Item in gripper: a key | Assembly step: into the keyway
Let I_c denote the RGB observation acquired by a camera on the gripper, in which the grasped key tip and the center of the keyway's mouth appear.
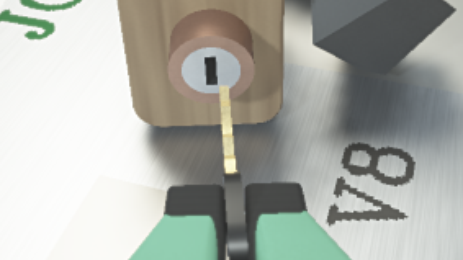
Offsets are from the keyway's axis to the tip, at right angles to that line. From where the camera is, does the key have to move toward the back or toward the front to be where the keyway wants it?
back
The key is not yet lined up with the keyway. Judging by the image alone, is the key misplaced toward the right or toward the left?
Toward the right
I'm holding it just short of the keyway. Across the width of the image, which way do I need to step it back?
To the left.
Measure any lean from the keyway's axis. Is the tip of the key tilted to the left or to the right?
The tip is tilted to the left.
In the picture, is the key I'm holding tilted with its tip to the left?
Yes
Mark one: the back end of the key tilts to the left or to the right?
right
